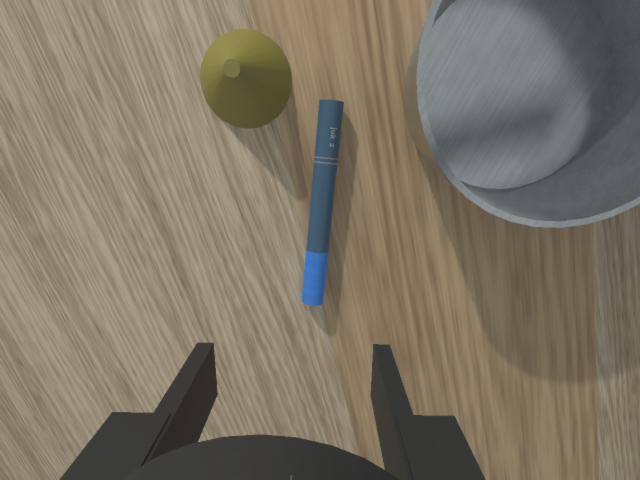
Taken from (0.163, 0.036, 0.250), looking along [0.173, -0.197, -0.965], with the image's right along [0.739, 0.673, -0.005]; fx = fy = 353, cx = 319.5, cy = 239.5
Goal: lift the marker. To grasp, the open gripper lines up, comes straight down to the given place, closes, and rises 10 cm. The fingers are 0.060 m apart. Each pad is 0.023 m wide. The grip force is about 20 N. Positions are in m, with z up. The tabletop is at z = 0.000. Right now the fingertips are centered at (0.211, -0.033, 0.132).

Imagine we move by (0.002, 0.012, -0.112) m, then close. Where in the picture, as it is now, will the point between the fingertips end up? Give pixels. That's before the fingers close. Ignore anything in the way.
(319, 259)

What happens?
The fingers miss it, and close on air.
